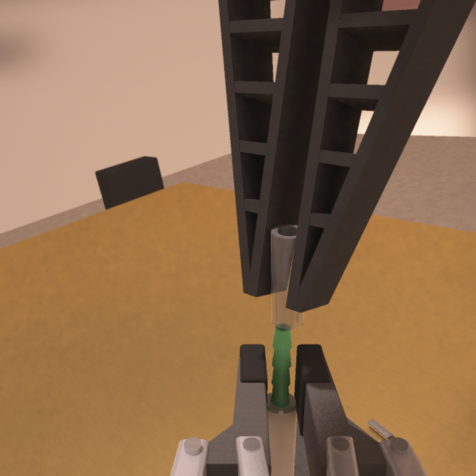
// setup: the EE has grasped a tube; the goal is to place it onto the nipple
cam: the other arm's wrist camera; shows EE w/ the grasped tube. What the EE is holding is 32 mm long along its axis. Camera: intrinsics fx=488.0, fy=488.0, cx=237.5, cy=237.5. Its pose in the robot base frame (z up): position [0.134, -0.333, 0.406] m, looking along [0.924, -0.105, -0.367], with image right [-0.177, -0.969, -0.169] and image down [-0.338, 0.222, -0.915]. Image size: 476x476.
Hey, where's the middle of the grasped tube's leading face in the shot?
[287, 320]

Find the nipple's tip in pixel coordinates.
[282, 327]

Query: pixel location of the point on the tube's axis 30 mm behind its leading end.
[288, 236]

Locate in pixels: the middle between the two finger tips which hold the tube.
[286, 298]

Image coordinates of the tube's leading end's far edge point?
[287, 311]

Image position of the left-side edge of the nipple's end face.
[275, 326]

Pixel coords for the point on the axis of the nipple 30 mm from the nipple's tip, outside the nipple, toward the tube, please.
[286, 242]

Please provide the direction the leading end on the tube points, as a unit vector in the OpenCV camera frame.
[0.03, 0.91, 0.42]

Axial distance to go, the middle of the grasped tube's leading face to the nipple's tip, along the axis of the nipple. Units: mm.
3.1 mm

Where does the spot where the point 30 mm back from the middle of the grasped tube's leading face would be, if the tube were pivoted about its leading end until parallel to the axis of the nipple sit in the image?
[290, 233]

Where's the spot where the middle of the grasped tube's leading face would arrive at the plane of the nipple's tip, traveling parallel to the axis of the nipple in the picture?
[286, 328]

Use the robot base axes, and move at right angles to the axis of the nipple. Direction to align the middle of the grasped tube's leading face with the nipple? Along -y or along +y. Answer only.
+y

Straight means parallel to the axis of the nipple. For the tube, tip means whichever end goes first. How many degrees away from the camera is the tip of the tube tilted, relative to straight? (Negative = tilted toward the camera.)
4.5°

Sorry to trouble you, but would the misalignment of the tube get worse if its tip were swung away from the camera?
Yes

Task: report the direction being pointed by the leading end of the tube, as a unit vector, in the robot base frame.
[0.08, 0.13, -0.99]

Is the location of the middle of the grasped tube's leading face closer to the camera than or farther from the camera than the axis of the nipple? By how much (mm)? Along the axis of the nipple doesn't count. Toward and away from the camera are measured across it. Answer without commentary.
closer, 0.7 mm

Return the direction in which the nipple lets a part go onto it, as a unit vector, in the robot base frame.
[0.01, 0.17, -0.99]

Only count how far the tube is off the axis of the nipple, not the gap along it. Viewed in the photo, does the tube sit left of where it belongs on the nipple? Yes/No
No

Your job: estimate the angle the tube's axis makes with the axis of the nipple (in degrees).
4.6°
